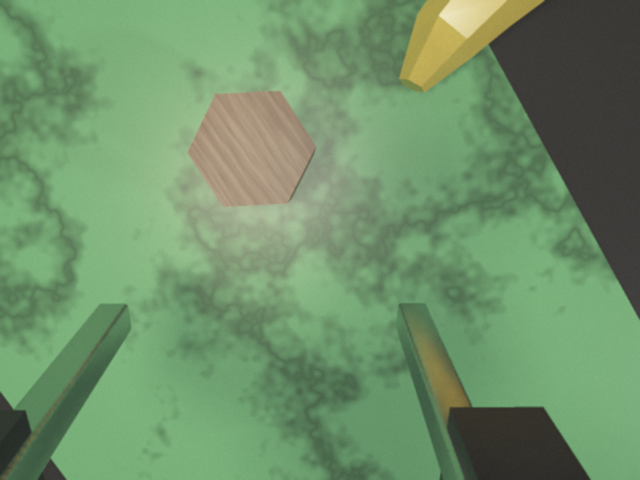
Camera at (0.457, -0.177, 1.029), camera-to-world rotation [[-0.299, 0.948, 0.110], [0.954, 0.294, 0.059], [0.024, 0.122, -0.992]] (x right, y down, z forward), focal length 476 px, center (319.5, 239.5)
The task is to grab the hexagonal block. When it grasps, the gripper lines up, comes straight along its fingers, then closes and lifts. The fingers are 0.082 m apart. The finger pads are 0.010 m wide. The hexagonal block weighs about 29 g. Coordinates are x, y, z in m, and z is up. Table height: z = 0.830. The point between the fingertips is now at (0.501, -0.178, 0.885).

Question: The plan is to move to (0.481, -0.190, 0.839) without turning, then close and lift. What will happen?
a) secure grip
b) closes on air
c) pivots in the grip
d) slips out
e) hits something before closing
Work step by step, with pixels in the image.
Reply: Open fingertips: (155, 227) and (361, 228)
Their height above the table: 0.009 m
Way in: clear.
Between the pads: nothing. They close 0.006 m to the side of it.
Answer: b
